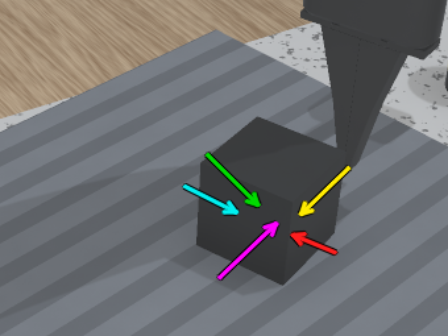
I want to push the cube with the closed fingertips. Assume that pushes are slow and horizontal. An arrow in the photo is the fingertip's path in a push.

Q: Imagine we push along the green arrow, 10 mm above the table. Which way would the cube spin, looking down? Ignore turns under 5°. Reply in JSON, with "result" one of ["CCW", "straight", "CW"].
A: {"result": "CW"}
